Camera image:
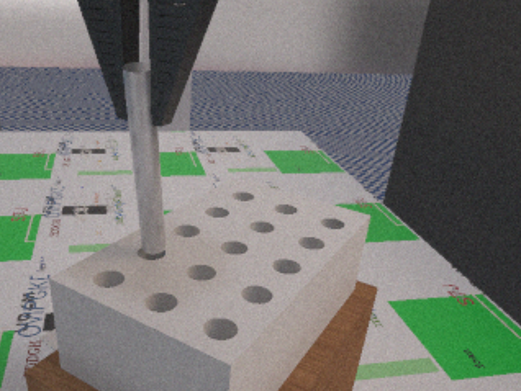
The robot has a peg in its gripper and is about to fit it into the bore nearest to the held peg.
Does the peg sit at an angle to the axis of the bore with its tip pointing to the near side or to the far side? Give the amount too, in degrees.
9 degrees to the far side
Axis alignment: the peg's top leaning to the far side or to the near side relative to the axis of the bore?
Near side
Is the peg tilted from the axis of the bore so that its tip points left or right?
Right
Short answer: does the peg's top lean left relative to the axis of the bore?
Yes
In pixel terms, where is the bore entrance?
(151, 252)
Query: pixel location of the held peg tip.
(153, 246)
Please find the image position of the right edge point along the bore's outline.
(165, 252)
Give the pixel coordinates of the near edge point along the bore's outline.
(151, 260)
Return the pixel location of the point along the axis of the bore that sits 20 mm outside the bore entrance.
(150, 207)
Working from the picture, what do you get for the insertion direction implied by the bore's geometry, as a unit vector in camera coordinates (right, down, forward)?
[-0.06, 0.87, 0.49]
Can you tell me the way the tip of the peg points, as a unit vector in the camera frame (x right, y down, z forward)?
[-0.01, 0.78, 0.63]
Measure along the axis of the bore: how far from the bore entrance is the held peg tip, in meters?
0.0028 m
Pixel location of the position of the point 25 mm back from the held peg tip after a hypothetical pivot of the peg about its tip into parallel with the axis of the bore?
(153, 189)
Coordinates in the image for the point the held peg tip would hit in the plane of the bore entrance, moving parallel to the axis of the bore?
(153, 252)
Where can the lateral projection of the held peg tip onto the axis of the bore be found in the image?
(151, 246)
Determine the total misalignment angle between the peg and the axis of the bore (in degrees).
10
